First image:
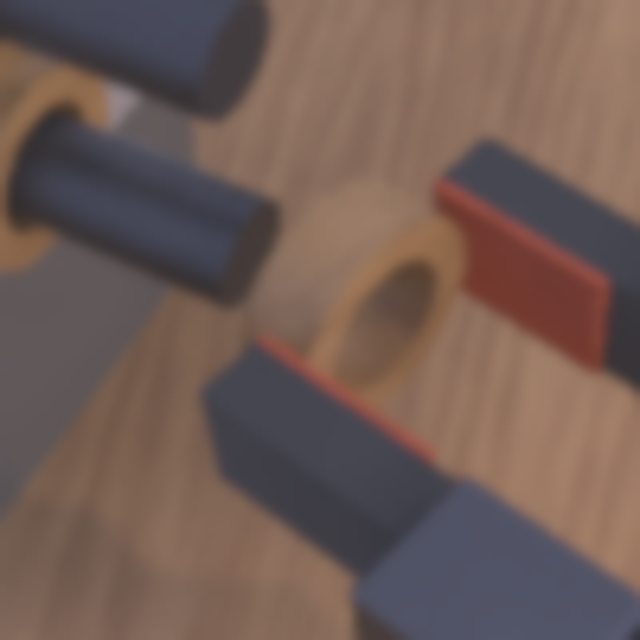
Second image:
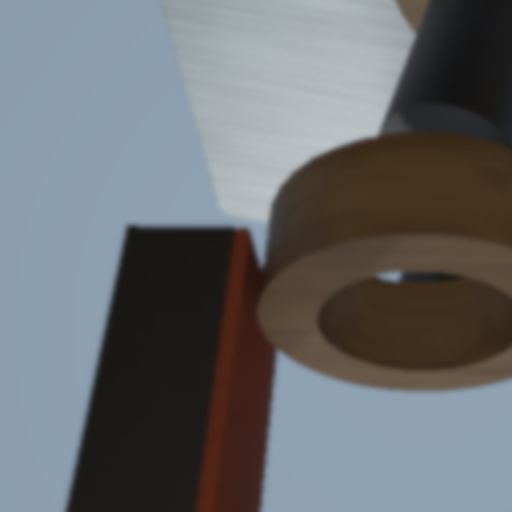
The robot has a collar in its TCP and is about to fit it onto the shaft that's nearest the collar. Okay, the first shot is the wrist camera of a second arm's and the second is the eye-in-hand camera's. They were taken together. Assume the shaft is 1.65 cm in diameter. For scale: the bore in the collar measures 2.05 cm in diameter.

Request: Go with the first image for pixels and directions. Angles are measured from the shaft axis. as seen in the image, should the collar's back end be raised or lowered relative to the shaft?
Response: it should be raised.
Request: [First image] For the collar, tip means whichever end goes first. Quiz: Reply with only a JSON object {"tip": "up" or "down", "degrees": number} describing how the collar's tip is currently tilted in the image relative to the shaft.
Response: {"tip": "up", "degrees": 8.9}
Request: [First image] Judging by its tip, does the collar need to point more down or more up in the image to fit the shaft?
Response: down
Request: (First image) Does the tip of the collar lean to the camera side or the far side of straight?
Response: It leans to the far side, by 10.8°.
